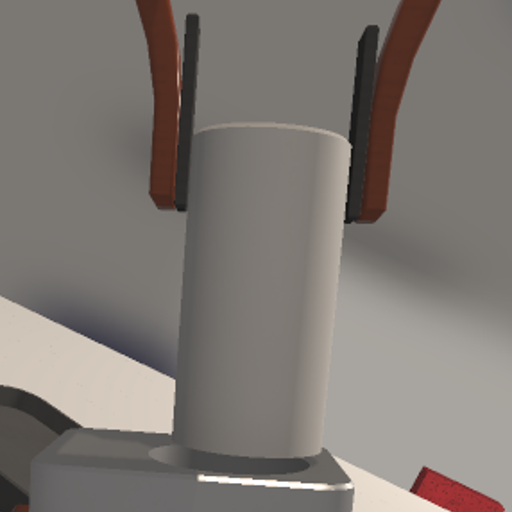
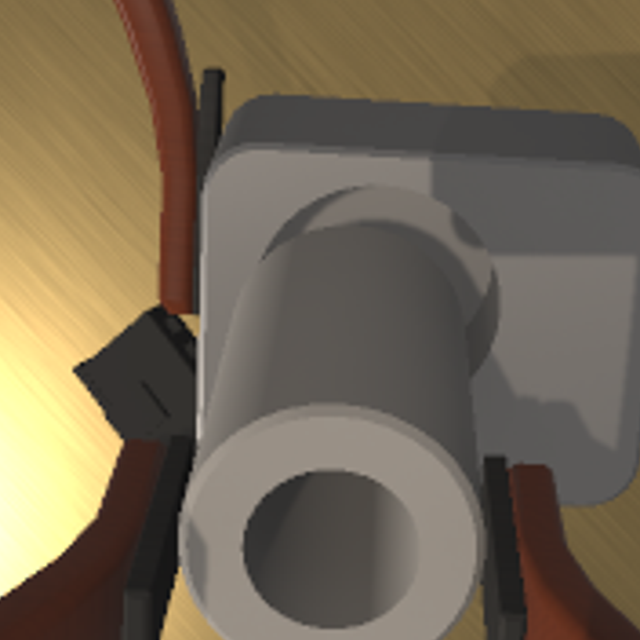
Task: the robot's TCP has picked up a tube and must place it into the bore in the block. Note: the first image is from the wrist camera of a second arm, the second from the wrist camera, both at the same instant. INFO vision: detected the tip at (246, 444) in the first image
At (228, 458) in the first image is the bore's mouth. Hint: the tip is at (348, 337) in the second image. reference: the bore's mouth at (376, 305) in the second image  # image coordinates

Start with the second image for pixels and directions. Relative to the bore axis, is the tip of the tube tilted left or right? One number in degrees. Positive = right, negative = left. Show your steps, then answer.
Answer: Tip at (348, 337)
50 mm back along its center line: (334, 517)
If it were straight, that would be at (334, 517)
The difference has a component of 0.0 px left
At about 10.18 px/mm, that's 0.0 / 10.18 = 0.0 mm
Its tail end leans asin(0.0 / 50) = 0° that way
Answer: 0
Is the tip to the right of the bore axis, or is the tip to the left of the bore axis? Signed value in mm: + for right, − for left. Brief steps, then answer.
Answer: Tip at (348, 337), bore at (376, 305)
Gap along the axis ≈ 2.4 mm
Pushed straight in, it lands at (349, 330)
Its miss has a component of 26.0 px left
Scale that way ≈ 7.94 px/mm
Offset = 26.0 / 7.94 = 3.3 mm
Answer: -3.3
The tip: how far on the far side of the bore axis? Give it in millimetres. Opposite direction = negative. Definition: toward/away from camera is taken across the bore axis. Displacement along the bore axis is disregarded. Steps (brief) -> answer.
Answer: The second image: tip at (348, 337), bore at (376, 305)
The first image: tip at (246, 444), bore at (228, 458)
Let g be the gap along the axis, d the offset away from the second image's camera, and s the offset to the right in the second image
s ≈ -3.3 mm
In the second image it looks 4.1 mm out along the axis: 0.33 g + 0.94 d + 0.02 s = 4.1
In the first image it looks 3.0 mm out along the axis: 0.98 g + 0.17 d - 0.01 s = 3.0
Solving: g = 2.4 mm, d = 3.6 mm
Answer: 3.6
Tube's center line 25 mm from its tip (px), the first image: (256, 315)
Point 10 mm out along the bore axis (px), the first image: (232, 406)
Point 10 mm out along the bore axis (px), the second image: (375, 333)
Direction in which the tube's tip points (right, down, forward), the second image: [0.01, -0.36, 0.93]
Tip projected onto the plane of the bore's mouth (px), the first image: (245, 456)
